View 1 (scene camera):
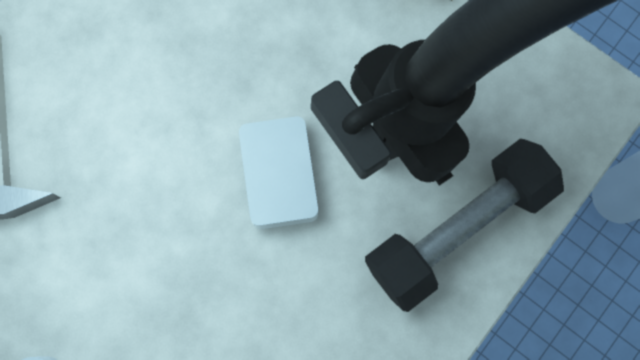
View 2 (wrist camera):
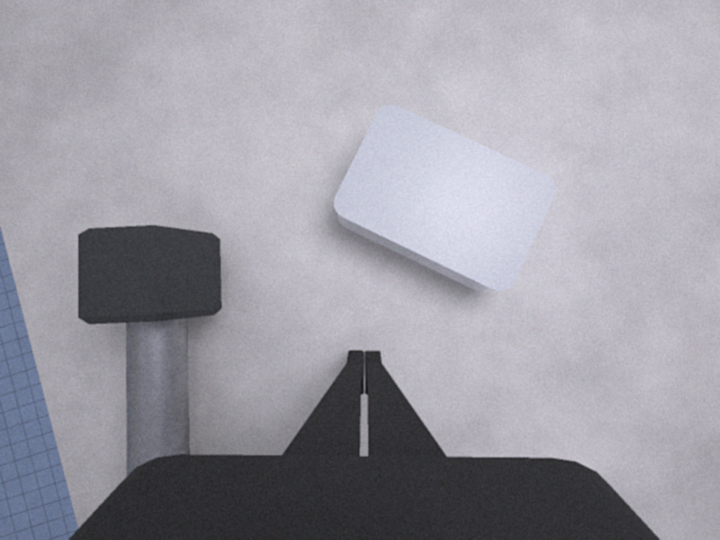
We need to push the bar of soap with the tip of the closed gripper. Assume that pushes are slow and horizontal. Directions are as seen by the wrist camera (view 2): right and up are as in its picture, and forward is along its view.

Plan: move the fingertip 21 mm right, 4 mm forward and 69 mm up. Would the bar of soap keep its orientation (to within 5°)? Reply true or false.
false

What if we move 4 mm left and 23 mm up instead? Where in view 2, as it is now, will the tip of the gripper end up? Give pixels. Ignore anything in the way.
[355, 313]

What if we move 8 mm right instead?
[379, 357]
